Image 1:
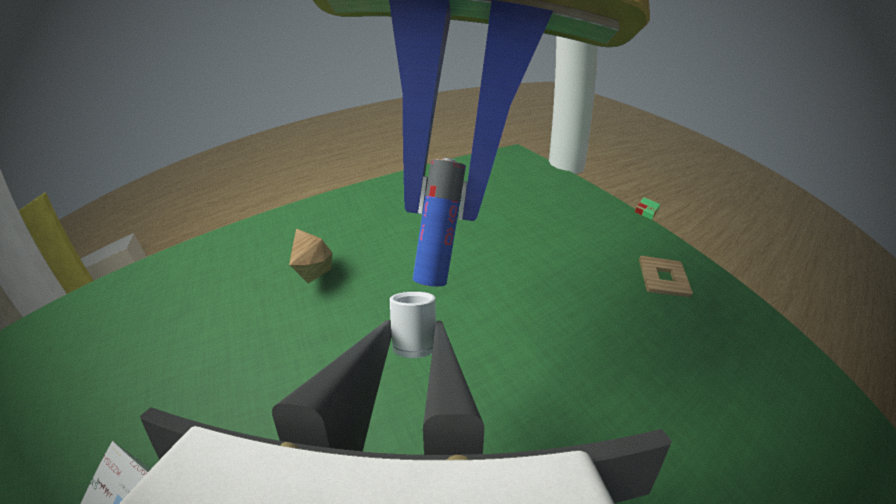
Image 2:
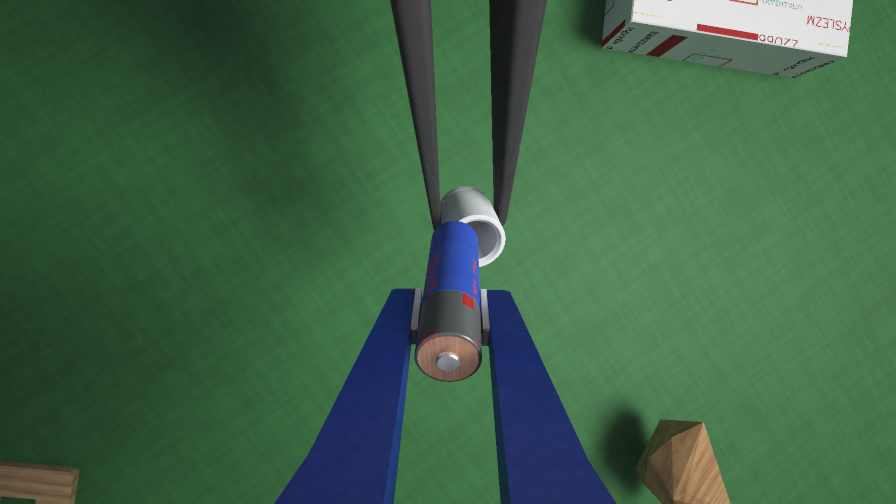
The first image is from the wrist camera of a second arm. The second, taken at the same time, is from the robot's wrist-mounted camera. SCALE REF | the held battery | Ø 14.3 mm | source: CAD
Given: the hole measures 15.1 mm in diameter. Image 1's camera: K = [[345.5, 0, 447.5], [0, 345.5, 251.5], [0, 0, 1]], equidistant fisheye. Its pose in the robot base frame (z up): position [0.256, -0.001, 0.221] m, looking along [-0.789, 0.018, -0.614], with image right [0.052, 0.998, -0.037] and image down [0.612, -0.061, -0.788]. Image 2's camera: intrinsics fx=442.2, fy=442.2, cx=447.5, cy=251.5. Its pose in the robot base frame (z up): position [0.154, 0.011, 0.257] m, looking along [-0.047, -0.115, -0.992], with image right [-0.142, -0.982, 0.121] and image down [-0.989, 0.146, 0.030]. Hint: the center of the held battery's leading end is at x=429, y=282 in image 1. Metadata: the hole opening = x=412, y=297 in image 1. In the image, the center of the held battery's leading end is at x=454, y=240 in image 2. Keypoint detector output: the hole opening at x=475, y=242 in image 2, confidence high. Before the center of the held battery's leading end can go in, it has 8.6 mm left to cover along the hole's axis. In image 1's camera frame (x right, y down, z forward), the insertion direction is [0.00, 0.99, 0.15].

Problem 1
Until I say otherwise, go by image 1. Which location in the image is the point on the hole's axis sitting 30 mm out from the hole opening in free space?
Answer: x=411, y=229
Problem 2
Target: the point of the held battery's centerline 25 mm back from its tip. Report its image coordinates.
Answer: x=438, y=222
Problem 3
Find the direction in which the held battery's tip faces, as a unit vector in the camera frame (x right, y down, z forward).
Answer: [-0.16, 0.98, 0.15]
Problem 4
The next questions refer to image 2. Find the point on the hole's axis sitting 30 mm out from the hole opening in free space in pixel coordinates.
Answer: x=494, y=297
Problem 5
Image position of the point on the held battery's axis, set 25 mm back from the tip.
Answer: x=452, y=289
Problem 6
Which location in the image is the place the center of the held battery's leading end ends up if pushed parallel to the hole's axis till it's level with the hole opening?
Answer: x=451, y=227
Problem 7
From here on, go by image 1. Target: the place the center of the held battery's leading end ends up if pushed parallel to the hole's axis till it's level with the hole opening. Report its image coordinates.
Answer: x=430, y=302
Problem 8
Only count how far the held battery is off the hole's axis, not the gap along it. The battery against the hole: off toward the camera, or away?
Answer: toward the camera
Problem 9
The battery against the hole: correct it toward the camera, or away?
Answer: away
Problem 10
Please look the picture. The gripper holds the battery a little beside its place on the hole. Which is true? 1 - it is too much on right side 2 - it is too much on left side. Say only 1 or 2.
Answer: 1
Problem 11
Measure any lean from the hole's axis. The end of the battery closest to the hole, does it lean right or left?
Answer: It leans left.
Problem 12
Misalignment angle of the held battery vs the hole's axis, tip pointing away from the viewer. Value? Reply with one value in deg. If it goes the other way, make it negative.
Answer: 1.2
